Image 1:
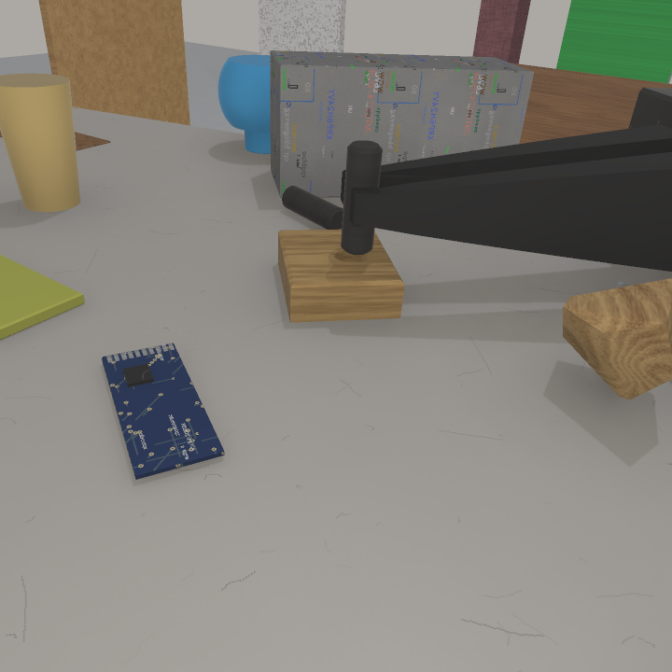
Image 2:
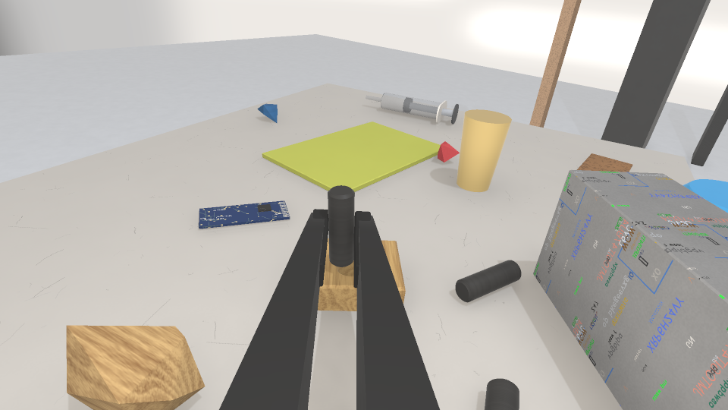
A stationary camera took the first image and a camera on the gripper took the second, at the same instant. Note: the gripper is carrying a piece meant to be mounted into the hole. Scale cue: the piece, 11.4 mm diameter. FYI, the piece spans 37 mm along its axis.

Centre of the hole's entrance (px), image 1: (350, 254)
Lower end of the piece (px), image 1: (356, 249)
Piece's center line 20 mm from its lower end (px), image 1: (361, 195)
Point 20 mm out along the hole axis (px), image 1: (354, 201)
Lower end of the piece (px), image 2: (341, 261)
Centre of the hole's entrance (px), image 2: (350, 266)
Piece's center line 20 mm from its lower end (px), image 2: (341, 224)
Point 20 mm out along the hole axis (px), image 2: (352, 231)
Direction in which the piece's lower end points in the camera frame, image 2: [-0.02, 0.87, 0.49]
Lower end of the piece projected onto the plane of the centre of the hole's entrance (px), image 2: (341, 267)
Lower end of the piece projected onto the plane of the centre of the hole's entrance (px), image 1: (355, 259)
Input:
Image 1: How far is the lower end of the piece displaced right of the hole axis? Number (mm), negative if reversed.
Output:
+2
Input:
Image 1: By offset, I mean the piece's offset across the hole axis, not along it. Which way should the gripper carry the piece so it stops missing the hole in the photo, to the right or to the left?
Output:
It should carry it to the left.
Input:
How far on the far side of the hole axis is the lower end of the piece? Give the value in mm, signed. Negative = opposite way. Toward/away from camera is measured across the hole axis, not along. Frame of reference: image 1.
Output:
-4
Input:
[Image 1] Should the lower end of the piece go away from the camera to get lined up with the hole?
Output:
Yes
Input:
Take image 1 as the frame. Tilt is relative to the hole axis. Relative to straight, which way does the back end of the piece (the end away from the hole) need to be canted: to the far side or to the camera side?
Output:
Far side
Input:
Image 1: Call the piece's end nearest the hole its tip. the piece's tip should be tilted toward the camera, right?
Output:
yes
